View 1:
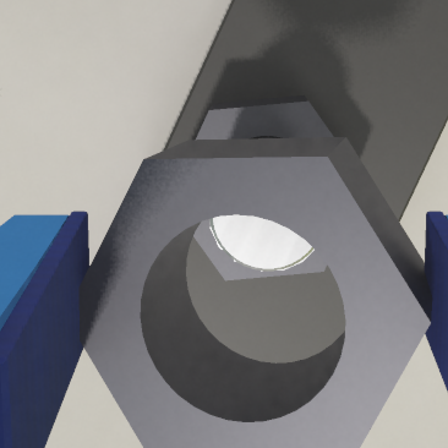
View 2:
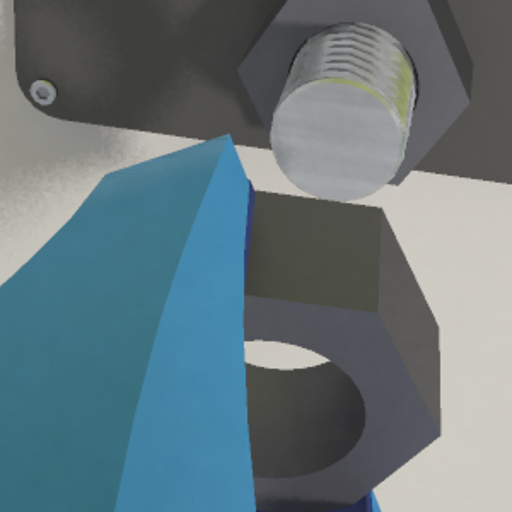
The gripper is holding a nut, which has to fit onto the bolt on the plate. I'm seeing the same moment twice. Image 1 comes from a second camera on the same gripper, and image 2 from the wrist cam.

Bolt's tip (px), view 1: (268, 213)
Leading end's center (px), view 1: (272, 275)
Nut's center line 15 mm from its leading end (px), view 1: (244, 313)
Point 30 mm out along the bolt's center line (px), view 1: (270, 257)
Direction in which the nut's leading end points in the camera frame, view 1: [0.20, -0.05, 0.98]
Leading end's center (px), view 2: (279, 304)
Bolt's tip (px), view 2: (336, 142)
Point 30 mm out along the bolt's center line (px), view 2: (307, 242)
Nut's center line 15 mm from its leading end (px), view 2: (268, 399)
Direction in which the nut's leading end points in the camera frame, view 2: [0.06, -0.66, 0.75]
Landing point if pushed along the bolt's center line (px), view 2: (327, 145)
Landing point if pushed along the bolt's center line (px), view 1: (267, 205)
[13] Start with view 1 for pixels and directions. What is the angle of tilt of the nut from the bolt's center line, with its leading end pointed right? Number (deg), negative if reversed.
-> 11
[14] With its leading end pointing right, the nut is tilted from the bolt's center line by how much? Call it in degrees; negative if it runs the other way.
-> 11
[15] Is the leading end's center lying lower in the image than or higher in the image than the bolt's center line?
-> Higher
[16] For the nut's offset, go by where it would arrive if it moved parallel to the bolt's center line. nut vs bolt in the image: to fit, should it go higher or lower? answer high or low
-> low
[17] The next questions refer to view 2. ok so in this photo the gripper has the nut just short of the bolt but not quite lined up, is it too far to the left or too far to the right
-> too far to the left
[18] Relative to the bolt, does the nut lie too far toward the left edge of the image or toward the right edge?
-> It lies too far toward the left edge.
